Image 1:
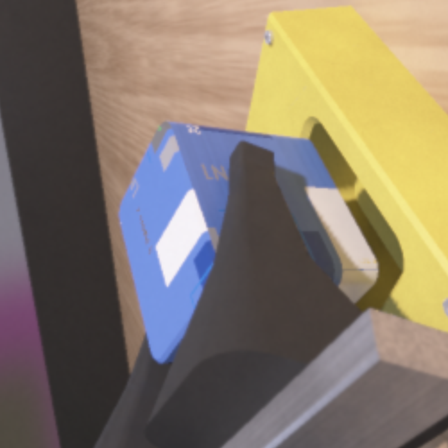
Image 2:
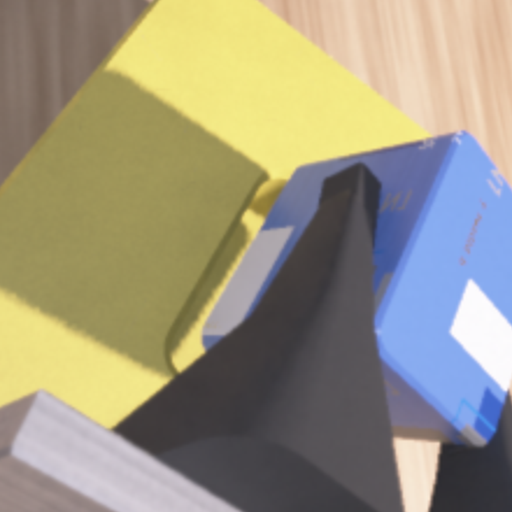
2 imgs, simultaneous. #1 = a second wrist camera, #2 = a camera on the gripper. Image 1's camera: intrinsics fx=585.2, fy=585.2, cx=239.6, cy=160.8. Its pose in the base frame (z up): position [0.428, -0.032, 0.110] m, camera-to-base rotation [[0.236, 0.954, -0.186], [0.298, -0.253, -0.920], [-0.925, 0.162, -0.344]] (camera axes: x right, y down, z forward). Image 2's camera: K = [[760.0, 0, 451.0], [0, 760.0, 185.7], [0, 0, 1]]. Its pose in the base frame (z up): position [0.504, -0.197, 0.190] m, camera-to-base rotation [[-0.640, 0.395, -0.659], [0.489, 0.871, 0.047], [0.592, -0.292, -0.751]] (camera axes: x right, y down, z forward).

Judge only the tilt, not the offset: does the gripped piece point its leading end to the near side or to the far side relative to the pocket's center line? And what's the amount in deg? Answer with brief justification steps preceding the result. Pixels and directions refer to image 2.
Leading end at (307, 294)
30 mm back along its center line: (412, 287)
If it were straight, that would be at (378, 264)
The difference has a component of 27.7 px to the far side
At about 4.28 px/mm, that's 27.7 / 4.28 = 6.5 mm
Its rear end leans asin(6.5 / 30) = 13° that way, so its leading end points to the near side
So: 13° to the near side

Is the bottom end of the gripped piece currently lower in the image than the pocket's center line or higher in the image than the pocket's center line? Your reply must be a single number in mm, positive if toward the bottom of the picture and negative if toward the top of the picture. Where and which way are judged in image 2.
-1.1

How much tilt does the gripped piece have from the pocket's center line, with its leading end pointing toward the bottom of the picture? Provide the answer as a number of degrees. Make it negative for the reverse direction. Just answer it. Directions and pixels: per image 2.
-13

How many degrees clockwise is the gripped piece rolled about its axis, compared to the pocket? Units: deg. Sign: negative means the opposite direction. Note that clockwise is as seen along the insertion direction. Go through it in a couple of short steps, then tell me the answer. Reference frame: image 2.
Across its leading end, its midline runs from (258, 390) to (349, 212)
Matched to the pocket, that would run from (261, 392) to (346, 209)
So it's rolled about 2° clockwise
So: 2
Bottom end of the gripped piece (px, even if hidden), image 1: (307, 239)
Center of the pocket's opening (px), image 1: (333, 227)
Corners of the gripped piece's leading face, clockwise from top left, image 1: (307, 136), (382, 273), (306, 348), (251, 215)
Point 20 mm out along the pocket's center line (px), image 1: (269, 242)
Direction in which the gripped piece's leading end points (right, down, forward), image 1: [0.85, 0.08, 0.53]
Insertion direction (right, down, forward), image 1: [0.92, -0.16, 0.34]
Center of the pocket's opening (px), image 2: (300, 302)
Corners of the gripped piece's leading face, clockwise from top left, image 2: (301, 160), (391, 258), (313, 433), (194, 342)
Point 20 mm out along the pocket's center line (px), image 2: (342, 285)
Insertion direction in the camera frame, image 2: [-0.59, 0.29, 0.75]
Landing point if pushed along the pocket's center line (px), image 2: (291, 300)
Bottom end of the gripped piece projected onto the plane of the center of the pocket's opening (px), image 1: (332, 234)
